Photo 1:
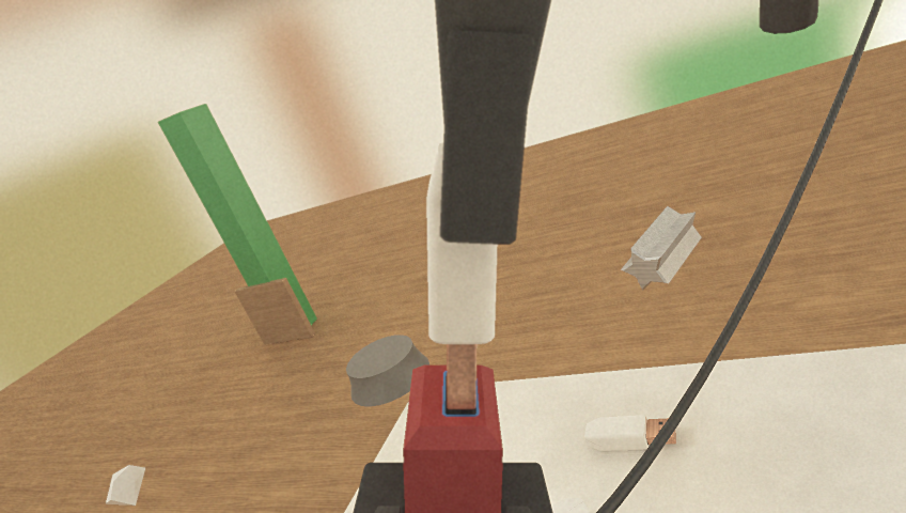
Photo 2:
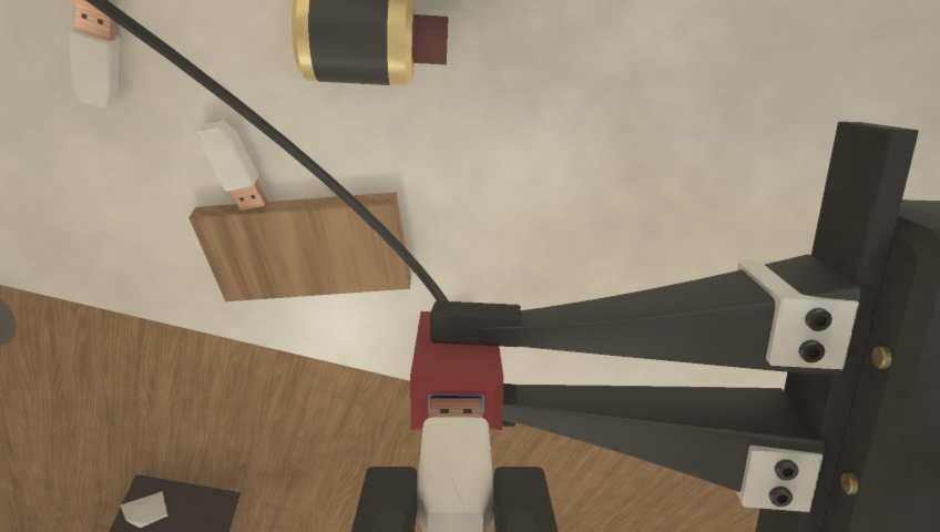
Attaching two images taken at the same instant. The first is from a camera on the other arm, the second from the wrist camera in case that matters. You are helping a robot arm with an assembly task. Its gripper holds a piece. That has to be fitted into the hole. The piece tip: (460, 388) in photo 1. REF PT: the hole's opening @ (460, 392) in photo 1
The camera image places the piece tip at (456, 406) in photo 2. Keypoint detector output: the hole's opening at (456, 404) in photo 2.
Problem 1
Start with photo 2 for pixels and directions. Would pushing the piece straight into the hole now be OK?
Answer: Yes. It's lined up and straight, so slide it straight in.

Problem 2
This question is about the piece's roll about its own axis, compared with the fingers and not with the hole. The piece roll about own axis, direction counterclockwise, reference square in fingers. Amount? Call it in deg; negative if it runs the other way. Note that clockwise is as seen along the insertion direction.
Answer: 0
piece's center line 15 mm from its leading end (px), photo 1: (461, 306)
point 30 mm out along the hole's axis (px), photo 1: (461, 219)
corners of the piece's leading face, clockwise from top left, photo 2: (430, 397), (481, 398), (481, 414), (430, 414)
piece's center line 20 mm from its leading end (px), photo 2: (455, 458)
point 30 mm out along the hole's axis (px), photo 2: (455, 488)
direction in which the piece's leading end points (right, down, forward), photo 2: [-0.02, -0.31, 0.95]
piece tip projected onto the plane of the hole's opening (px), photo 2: (456, 404)
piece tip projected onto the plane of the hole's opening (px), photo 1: (460, 392)
